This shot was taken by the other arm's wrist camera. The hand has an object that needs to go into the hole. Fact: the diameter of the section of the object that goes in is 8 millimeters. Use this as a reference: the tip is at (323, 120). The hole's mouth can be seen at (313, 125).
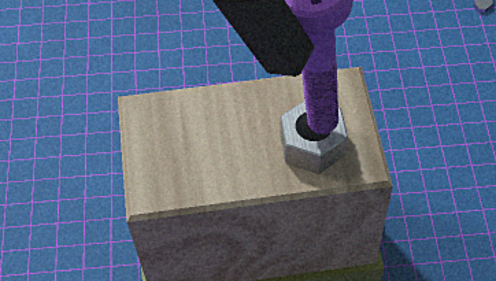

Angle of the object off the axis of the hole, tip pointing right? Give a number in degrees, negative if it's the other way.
+4.1
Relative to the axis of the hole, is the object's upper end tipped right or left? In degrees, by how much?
left, 4.1°
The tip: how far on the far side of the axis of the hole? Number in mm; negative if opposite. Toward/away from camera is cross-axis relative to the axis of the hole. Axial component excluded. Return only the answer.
-1.5
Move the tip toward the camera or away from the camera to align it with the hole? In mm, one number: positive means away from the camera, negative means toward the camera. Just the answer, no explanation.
+1.5
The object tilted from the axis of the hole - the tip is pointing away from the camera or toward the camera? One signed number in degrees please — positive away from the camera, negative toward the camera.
+8.5
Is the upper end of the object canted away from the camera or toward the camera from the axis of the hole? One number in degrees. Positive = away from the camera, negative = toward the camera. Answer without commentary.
-8.5
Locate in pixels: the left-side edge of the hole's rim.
(295, 124)
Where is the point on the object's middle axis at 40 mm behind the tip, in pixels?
(316, 30)
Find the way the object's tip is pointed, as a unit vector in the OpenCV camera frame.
[0.09, 0.37, 0.92]
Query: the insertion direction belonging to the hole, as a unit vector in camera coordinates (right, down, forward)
[0.00, 0.50, 0.87]
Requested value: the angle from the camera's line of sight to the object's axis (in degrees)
27.5°
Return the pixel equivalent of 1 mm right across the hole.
3.9
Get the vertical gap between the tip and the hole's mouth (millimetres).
4.6 mm
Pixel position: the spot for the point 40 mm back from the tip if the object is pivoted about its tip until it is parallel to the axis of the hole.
(331, 7)
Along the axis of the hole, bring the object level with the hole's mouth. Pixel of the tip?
(322, 131)
